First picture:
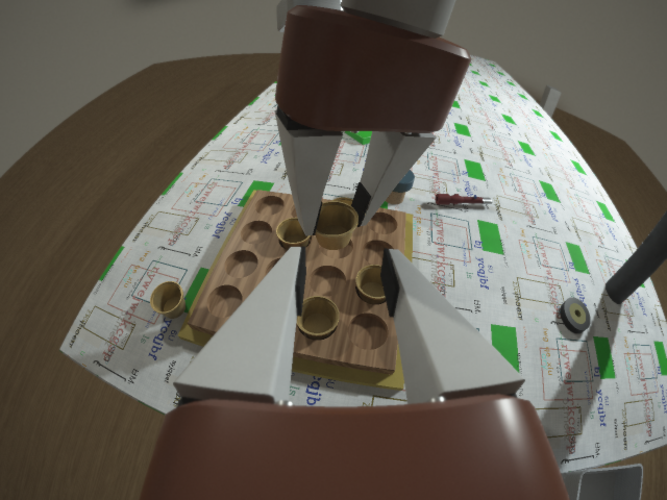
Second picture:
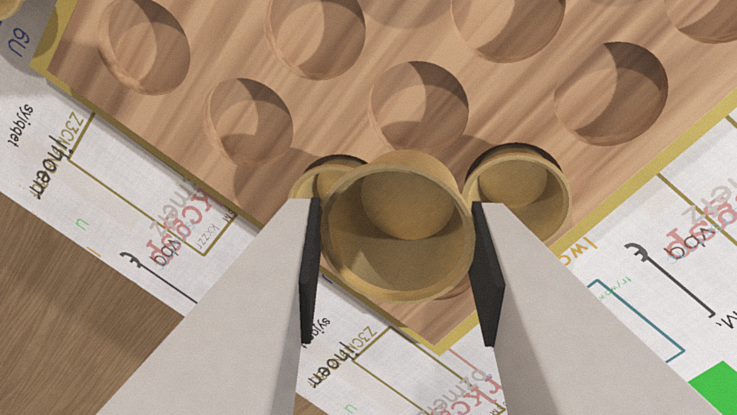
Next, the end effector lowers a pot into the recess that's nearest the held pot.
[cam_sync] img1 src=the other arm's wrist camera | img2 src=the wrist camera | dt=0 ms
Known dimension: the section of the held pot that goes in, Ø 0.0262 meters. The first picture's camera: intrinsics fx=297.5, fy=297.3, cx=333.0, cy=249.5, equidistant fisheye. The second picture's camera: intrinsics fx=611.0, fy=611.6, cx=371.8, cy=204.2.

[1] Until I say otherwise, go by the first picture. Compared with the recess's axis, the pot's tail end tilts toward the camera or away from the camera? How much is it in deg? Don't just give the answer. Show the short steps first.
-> If it were straight, the pot would be seen about 42° from end-on
It's seen about 42° from end-on
Its tail end leans 42 - 42 = 0°
=> 0°
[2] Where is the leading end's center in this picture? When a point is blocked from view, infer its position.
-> (333, 237)
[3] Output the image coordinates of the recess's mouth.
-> (327, 280)
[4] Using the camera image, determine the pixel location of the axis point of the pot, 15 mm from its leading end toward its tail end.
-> (333, 223)
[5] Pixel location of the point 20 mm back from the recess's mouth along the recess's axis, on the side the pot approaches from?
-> (328, 267)
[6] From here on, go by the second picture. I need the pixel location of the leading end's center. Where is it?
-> (407, 196)
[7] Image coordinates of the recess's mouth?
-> (417, 111)
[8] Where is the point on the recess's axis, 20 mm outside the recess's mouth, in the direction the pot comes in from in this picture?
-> (411, 133)
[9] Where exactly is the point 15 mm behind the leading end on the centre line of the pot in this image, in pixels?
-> (398, 225)
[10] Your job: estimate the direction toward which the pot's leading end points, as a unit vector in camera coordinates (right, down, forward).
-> [0.20, -0.45, 0.87]
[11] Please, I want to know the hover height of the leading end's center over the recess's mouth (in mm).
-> 60.0
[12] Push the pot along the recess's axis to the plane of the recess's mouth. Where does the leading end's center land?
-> (426, 115)
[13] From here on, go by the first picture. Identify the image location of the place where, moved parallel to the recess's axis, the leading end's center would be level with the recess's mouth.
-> (331, 280)
